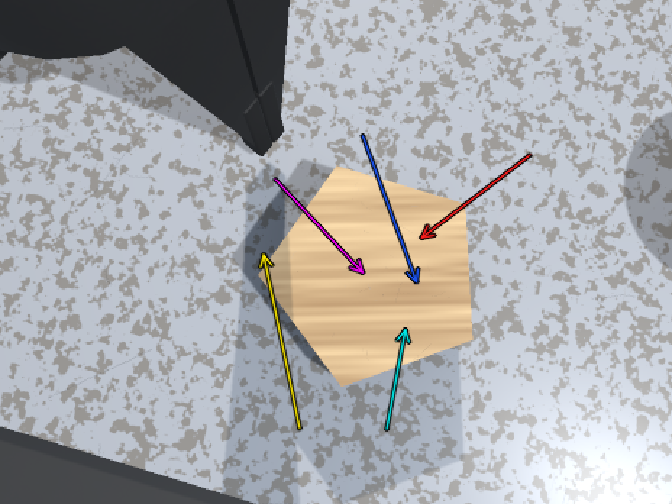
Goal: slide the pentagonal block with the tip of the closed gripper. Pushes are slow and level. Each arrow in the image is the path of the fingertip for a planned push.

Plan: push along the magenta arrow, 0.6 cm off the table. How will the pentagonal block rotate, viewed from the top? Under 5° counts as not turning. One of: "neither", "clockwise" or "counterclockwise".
neither
